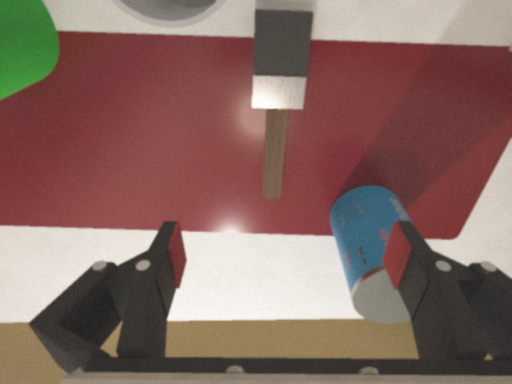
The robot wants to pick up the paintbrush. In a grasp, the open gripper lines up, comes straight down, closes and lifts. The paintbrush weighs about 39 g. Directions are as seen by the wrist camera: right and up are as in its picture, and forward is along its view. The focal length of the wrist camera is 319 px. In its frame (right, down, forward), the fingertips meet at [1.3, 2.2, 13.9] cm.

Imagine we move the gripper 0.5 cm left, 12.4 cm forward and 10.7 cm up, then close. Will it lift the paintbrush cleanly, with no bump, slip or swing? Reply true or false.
true

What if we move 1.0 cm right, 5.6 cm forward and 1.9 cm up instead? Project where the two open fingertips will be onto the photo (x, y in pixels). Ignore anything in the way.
[220, 195] and [366, 195]

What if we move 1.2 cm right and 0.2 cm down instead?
[211, 246] and [416, 247]

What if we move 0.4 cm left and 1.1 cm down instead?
[173, 266] and [377, 266]

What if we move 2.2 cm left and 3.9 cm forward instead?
[160, 230] and [319, 230]
